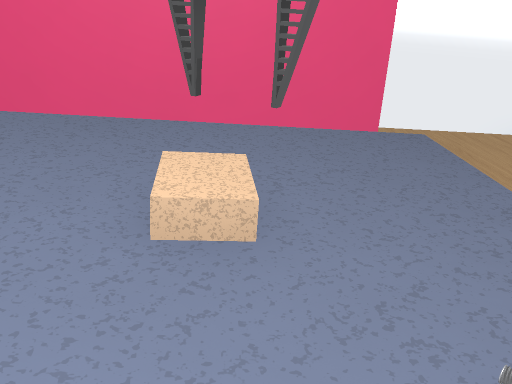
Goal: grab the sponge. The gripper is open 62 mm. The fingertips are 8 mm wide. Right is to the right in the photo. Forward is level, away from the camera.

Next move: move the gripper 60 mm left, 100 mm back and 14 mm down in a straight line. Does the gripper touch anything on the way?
No
